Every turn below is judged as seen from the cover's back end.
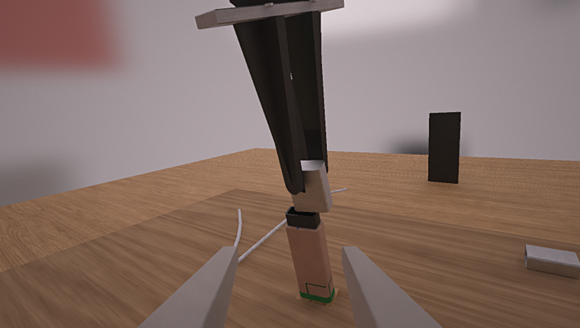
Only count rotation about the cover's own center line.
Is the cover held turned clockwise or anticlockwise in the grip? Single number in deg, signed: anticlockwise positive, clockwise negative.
+20.4
